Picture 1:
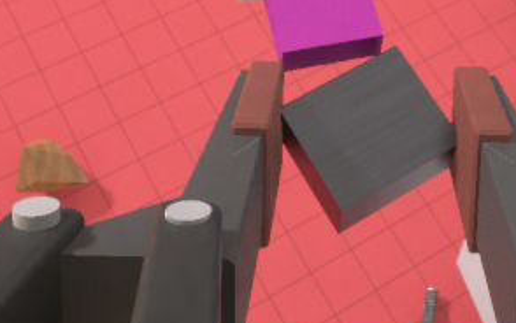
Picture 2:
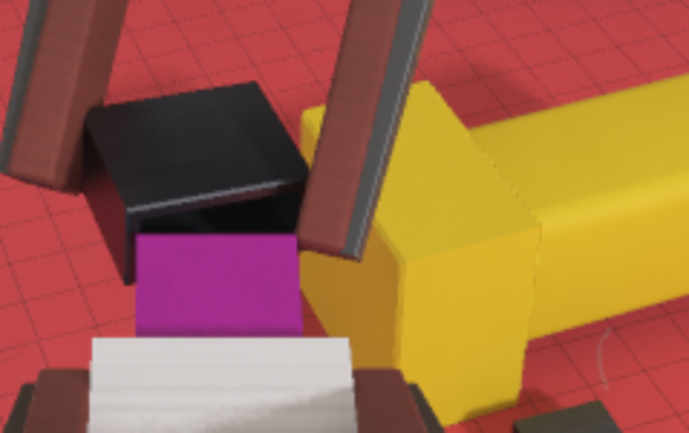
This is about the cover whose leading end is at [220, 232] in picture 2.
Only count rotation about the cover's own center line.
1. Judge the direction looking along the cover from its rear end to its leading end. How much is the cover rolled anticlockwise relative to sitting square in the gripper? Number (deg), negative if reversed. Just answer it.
-3
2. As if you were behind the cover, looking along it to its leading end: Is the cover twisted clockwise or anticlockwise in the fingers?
Clockwise
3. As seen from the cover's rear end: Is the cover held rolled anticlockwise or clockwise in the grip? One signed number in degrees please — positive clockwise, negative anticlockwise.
3
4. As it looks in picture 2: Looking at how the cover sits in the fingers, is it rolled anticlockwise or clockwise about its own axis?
Anticlockwise
